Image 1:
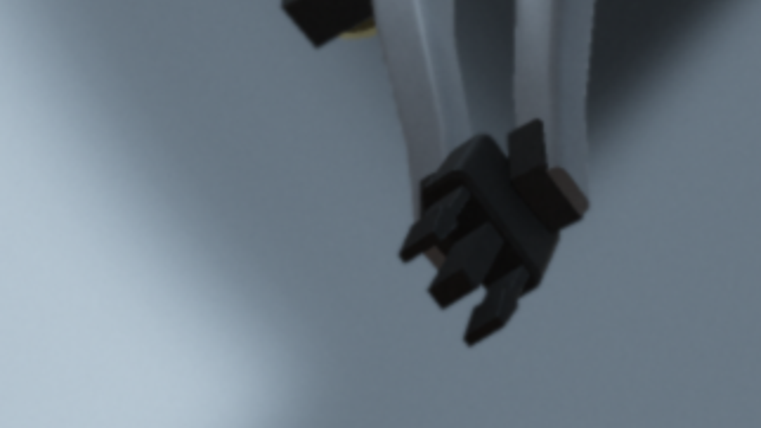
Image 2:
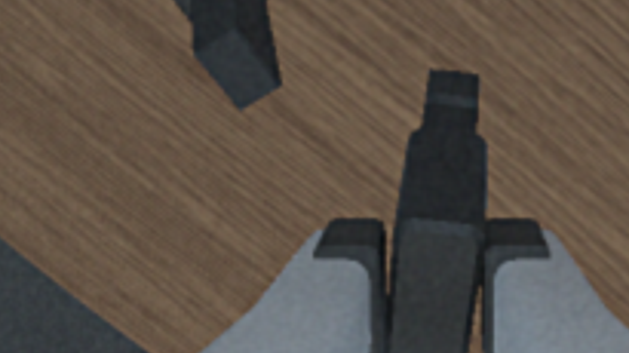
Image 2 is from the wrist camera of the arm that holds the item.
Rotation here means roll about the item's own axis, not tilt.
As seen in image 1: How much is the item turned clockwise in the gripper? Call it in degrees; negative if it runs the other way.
-5.9
